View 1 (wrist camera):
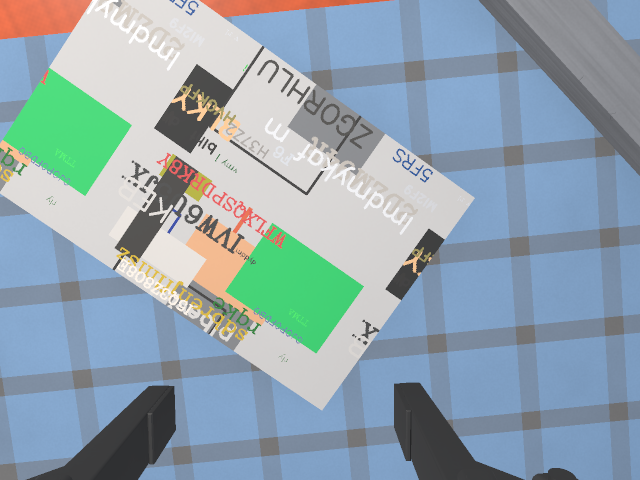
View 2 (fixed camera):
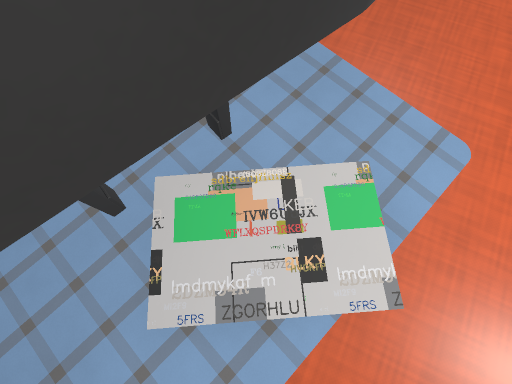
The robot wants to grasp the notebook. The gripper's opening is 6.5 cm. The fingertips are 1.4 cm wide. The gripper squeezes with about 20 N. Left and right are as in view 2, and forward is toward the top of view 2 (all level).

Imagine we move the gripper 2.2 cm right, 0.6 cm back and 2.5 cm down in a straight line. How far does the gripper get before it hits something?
About 2.6 cm
